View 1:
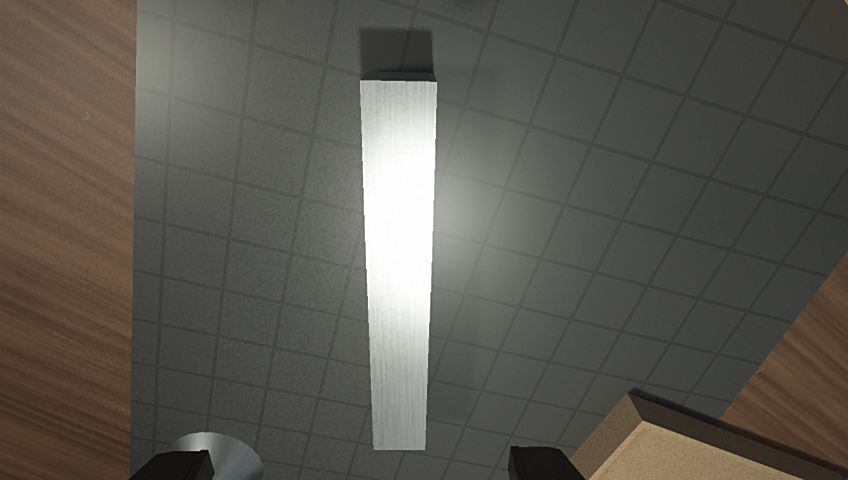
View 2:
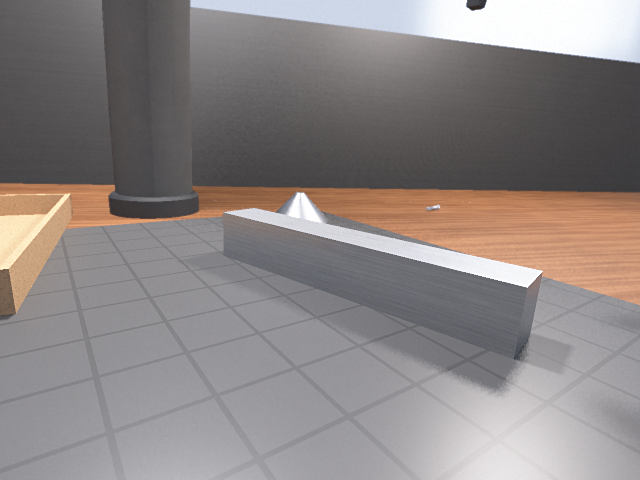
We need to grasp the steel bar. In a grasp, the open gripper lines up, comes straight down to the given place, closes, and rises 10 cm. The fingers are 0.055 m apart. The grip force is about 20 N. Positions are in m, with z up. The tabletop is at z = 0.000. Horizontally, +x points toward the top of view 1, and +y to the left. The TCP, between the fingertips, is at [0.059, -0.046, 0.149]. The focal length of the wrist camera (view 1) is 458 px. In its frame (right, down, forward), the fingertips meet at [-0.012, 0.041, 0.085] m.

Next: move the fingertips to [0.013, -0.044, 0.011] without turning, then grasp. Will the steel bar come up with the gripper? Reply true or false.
true
